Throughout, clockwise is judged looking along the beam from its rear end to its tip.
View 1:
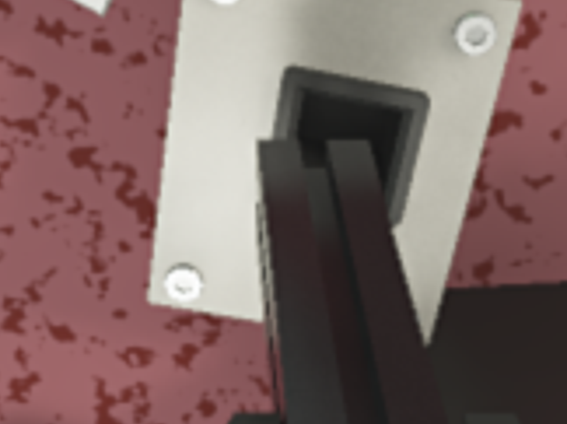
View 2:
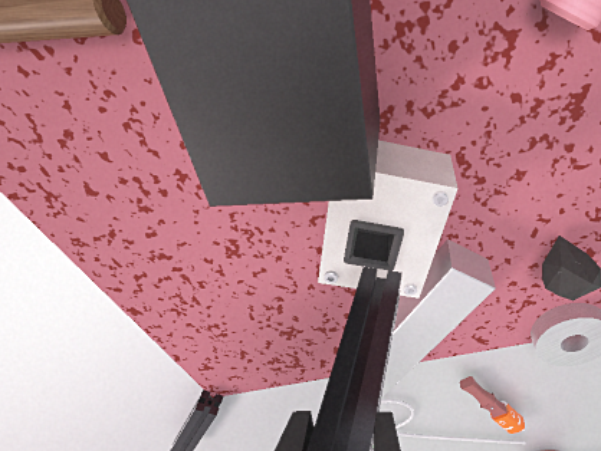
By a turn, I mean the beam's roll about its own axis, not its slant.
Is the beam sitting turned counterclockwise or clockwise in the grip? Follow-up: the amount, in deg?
4 degrees clockwise

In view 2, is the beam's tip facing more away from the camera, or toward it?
Away
